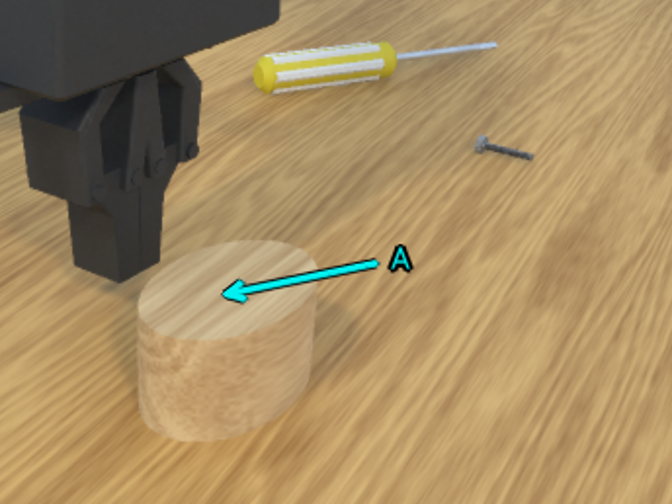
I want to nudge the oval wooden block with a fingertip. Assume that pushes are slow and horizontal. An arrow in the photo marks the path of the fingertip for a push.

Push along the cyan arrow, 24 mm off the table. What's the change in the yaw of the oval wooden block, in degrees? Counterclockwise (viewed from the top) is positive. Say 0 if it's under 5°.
28
